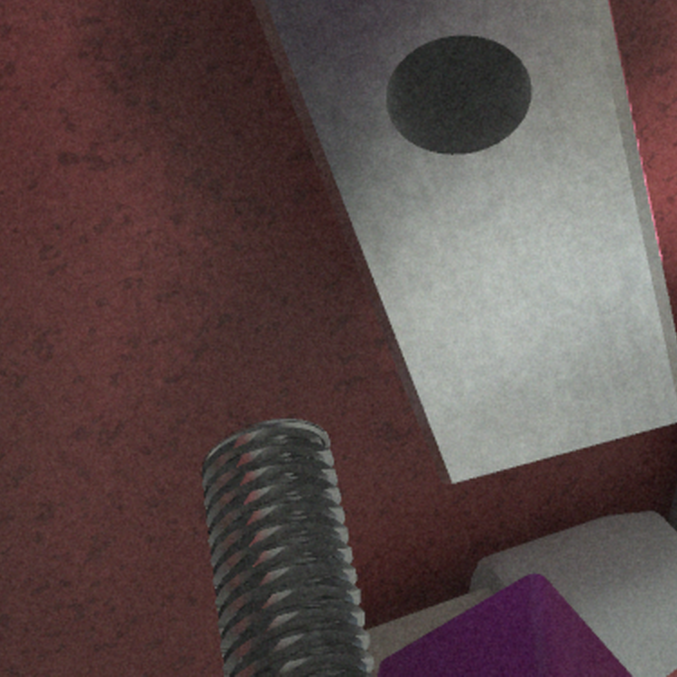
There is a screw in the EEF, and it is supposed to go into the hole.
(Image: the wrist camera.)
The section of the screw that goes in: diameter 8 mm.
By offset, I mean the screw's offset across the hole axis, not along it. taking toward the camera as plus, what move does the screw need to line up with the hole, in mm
+21.1 mm
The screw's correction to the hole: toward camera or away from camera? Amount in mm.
Toward camera, 21.1 mm.
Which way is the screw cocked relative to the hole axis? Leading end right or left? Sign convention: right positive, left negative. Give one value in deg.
-9.9
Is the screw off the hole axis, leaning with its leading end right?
no
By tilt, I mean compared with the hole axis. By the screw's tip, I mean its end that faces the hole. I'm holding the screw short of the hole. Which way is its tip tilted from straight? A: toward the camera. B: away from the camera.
A
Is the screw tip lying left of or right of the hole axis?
left
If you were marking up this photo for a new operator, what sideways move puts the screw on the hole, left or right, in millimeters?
Right, 12.0 mm
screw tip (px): (265, 453)
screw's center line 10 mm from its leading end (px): (289, 606)
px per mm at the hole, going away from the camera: 13.5
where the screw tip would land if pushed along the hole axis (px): (272, 358)
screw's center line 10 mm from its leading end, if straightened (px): (256, 598)
